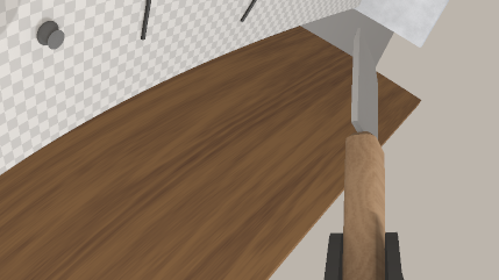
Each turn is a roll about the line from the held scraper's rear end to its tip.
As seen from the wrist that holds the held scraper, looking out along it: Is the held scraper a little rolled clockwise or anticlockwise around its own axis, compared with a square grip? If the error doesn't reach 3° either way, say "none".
anticlockwise

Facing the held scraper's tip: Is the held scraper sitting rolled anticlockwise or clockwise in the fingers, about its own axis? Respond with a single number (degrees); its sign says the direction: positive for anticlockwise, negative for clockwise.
-13.7
